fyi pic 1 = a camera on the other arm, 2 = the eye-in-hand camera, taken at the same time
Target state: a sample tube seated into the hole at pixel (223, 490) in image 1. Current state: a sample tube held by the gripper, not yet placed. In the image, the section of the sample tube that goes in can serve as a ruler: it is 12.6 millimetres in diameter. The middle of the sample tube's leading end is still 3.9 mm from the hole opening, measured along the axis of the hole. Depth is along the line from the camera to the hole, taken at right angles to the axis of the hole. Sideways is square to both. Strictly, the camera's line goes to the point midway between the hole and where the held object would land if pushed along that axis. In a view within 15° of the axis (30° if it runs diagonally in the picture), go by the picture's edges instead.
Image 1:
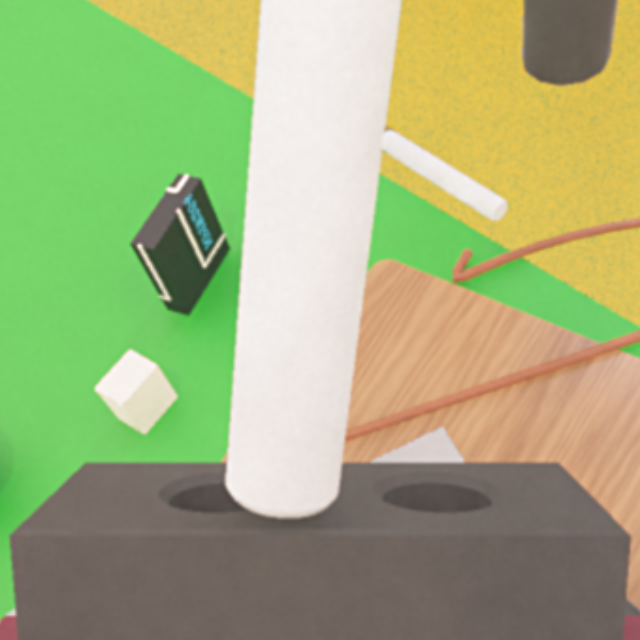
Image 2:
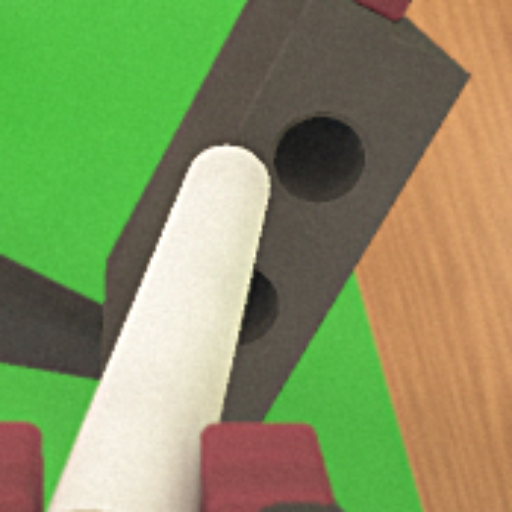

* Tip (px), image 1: [281, 491]
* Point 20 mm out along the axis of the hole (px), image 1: [219, 337]
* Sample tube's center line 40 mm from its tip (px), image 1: [319, 123]
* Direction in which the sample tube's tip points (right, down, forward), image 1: [-0.11, 0.93, 0.35]
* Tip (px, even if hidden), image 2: [228, 182]
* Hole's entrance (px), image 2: [320, 162]
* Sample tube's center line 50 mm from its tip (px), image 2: [181, 333]
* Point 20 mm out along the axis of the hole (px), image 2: [342, 206]
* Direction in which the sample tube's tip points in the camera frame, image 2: [0.20, -0.29, 0.94]
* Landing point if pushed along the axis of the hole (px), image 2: [226, 174]
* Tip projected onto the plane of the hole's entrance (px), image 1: [282, 524]
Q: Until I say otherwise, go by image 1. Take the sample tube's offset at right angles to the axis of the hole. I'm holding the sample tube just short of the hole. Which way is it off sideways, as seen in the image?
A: Right.
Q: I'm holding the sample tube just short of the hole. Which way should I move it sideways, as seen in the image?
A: Left.
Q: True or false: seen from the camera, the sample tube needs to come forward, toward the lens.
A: False
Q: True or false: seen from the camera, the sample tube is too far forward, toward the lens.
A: True
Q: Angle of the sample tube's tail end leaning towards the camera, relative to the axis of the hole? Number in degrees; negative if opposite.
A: 9
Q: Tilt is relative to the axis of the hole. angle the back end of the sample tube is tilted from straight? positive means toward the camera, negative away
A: +9°
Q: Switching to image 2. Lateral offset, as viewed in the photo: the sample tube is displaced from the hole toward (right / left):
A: Left
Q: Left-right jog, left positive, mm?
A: -14.2 mm
